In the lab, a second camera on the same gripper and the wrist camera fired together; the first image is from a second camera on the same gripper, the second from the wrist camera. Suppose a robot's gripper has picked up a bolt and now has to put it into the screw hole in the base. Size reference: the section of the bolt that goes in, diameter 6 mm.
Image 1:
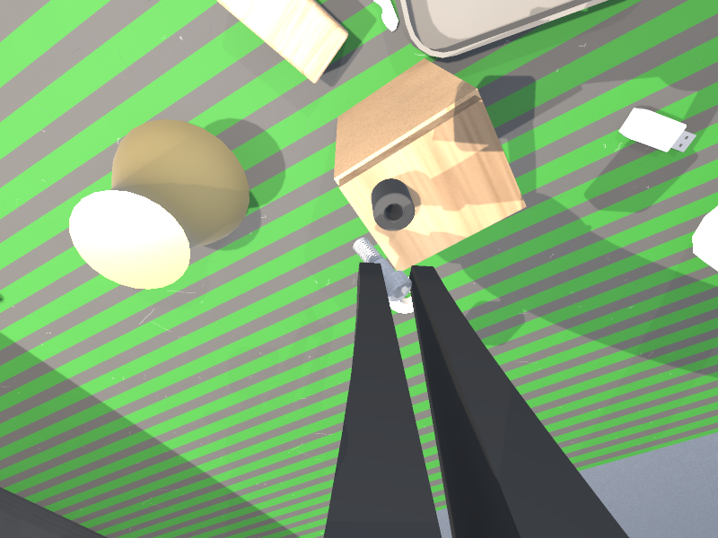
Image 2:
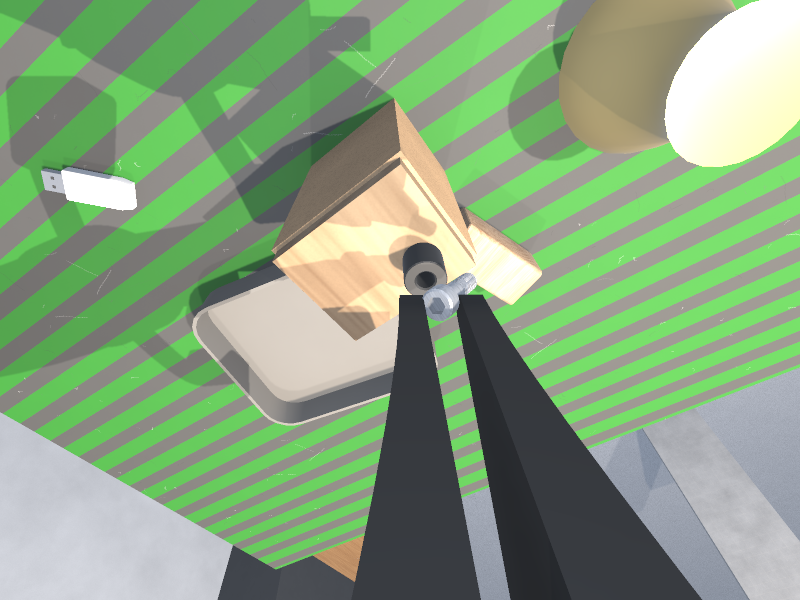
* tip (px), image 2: (468, 281)
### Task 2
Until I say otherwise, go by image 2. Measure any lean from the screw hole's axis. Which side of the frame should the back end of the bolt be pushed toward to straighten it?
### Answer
Right
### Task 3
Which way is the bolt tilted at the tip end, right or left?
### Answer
Right
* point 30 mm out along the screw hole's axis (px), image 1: (405, 256)
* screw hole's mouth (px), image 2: (425, 280)
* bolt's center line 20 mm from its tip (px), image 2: (442, 300)
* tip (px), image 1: (360, 243)
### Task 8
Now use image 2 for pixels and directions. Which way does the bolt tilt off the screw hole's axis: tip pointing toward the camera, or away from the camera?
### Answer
away
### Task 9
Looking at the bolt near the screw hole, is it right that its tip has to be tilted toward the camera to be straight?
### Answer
Yes
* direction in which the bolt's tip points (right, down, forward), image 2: [0.49, -0.31, 0.82]
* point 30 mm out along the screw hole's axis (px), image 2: (434, 334)
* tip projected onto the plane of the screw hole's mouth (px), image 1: (358, 227)
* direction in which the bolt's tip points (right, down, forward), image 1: [-0.52, -0.65, 0.55]
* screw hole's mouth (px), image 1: (394, 213)
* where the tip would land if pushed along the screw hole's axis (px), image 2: (462, 263)
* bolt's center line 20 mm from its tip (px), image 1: (393, 282)
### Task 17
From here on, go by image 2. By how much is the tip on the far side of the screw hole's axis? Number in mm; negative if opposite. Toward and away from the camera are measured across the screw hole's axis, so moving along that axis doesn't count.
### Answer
-3.5
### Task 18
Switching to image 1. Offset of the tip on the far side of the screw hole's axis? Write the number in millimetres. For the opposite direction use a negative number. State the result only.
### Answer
3.6
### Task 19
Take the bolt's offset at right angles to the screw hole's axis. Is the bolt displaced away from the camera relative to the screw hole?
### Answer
Yes
